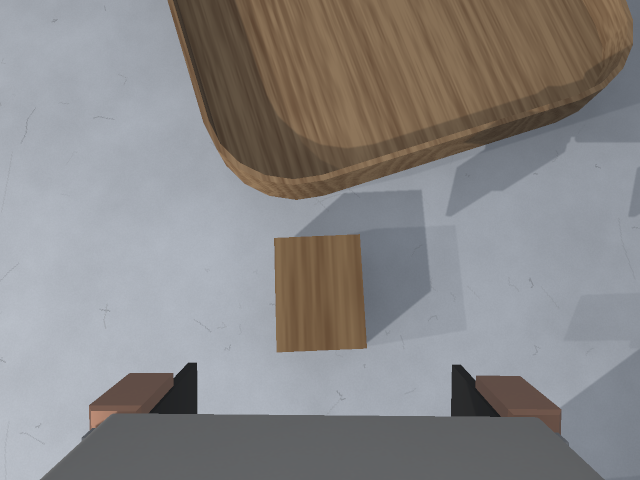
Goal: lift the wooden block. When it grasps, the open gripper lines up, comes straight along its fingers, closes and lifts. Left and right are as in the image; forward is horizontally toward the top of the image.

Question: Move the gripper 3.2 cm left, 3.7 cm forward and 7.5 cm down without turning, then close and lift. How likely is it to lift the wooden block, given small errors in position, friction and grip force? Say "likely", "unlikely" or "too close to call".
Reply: unlikely

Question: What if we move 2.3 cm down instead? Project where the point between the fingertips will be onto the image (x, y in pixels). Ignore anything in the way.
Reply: (324, 384)

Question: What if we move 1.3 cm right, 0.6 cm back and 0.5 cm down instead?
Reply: (360, 408)

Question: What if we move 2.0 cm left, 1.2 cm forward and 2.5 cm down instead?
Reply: (275, 353)

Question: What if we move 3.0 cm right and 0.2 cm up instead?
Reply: (411, 392)

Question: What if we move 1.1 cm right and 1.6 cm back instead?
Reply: (356, 441)

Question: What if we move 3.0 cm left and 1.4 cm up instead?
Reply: (229, 397)

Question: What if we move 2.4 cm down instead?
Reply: (324, 384)
